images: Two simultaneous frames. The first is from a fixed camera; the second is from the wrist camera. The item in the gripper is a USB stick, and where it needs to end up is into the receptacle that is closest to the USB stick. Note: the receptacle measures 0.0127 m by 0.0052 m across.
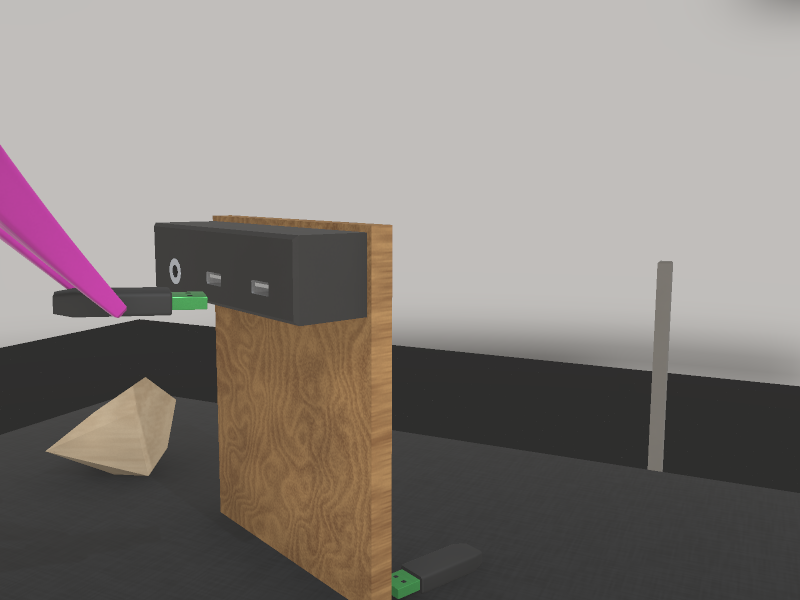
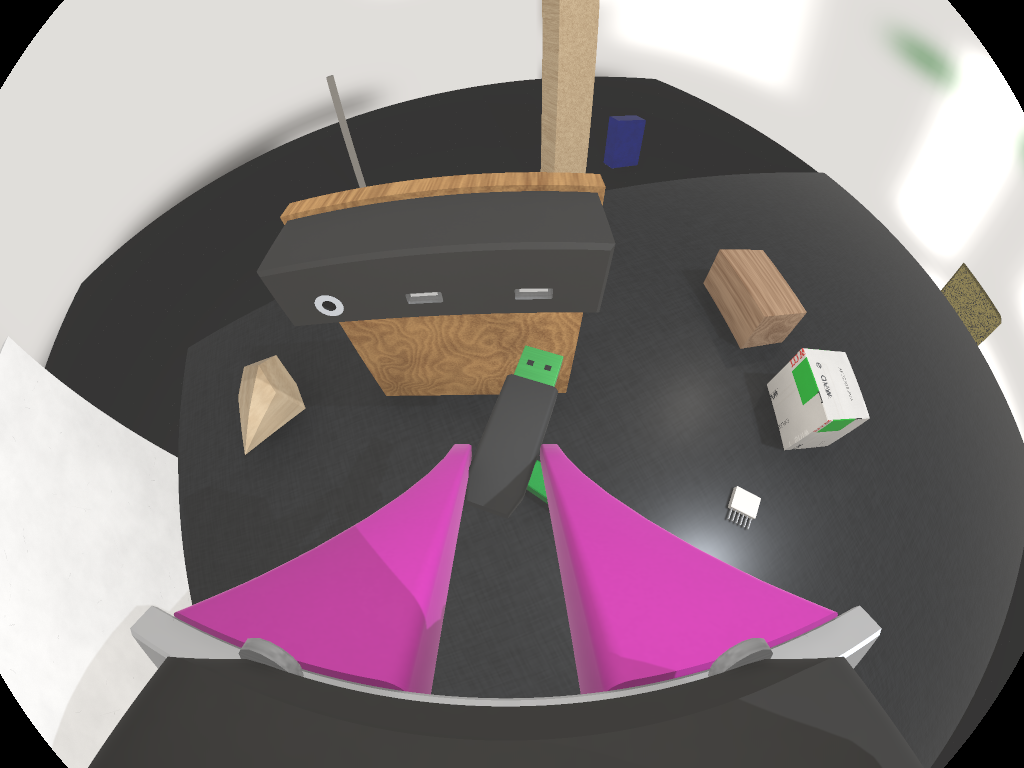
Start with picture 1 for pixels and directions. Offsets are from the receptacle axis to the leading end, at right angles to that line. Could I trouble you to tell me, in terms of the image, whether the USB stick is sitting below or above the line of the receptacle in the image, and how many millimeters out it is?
Below, 2.6 mm
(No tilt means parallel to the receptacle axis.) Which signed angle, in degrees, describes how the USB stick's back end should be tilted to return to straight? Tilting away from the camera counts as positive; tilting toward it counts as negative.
-19°
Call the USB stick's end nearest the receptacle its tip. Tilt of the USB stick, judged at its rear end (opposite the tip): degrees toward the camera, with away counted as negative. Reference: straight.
-19°
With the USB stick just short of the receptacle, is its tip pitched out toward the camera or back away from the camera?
Out toward the camera
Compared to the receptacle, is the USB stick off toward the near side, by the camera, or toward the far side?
Toward the near side, 1.7 mm.
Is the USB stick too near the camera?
Yes
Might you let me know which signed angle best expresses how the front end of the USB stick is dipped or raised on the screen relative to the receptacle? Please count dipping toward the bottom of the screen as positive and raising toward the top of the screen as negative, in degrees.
+5°
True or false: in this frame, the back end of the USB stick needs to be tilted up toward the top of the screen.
False
